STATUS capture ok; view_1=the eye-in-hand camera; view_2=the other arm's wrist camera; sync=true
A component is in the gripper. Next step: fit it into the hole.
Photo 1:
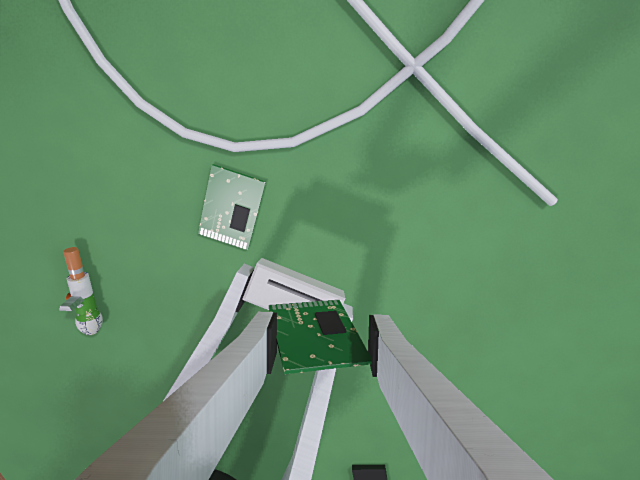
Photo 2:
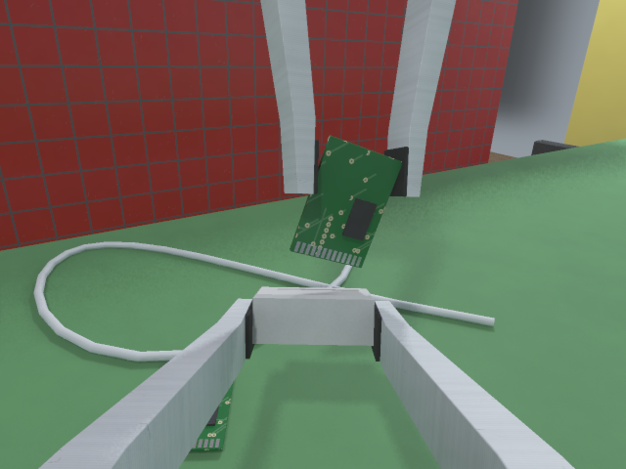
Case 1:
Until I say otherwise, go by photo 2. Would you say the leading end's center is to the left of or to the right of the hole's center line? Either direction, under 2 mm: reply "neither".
Right

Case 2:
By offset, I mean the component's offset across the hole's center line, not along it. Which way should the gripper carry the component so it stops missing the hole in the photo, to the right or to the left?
It should carry it to the left.

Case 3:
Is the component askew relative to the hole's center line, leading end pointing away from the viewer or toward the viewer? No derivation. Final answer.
Away

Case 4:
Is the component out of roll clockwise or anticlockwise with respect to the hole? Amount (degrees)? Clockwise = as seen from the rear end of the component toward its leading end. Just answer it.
Anticlockwise, 22°

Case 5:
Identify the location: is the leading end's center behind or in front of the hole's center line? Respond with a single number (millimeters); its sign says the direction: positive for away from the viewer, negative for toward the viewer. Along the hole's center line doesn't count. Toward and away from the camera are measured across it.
0

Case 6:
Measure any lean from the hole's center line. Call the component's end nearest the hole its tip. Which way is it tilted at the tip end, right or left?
left

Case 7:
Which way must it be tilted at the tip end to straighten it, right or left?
right
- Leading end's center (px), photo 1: (304, 303)
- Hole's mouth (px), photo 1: (300, 293)
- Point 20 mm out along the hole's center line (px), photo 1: (297, 305)
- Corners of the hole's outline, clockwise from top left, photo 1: (268, 278), (333, 304), (331, 309), (266, 283)
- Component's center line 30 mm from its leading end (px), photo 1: (322, 348)
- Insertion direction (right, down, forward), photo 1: [0.01, -0.10, 1.00]
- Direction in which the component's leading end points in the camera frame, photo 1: [-0.22, -0.36, 0.90]
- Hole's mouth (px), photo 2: (318, 289)
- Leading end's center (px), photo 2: (326, 259)
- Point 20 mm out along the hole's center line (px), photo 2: (319, 232)
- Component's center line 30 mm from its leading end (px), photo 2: (356, 177)
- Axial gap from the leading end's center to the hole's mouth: 11 mm
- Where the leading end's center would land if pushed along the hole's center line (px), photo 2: (325, 290)
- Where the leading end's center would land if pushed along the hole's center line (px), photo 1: (305, 297)

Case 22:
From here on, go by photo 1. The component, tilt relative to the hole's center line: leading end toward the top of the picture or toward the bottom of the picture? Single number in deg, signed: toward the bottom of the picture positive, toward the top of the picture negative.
-16

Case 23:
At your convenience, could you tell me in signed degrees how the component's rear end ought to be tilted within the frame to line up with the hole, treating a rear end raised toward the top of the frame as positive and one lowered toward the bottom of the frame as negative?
+16°
